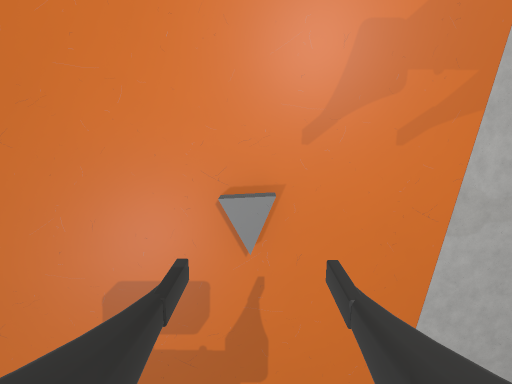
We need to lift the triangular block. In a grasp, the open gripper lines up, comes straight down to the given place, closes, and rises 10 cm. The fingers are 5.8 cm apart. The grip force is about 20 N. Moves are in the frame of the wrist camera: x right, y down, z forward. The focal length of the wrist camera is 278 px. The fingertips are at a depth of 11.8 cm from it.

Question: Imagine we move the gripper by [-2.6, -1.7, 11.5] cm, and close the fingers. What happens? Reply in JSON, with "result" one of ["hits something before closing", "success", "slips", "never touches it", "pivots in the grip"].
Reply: {"result": "hits something before closing"}

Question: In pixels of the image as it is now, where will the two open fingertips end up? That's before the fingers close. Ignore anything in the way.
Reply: [191, 210] and [260, 211]

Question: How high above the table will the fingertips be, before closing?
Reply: 0.3 cm
